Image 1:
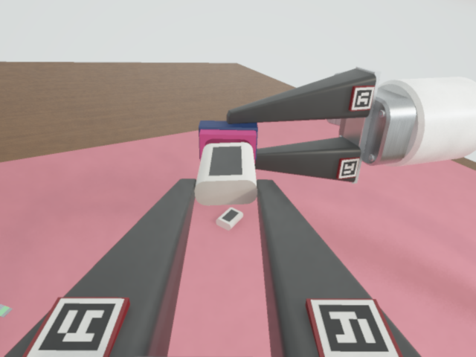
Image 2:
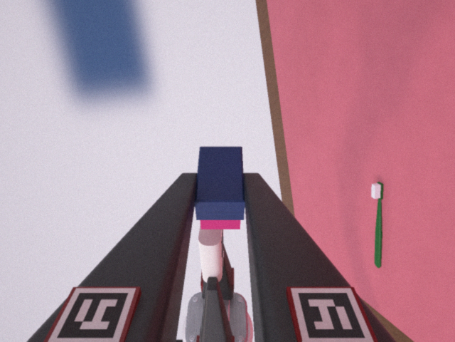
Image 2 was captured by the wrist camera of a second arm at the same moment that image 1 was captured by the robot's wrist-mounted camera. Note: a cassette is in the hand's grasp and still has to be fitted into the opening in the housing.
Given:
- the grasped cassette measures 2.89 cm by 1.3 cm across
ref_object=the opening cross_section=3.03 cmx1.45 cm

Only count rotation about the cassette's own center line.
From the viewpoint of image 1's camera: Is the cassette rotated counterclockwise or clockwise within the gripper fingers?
counterclockwise
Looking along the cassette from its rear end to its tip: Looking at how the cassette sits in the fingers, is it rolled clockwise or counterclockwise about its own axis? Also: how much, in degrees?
2.9° counterclockwise
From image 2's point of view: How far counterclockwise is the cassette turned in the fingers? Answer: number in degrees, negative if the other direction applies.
-2.9
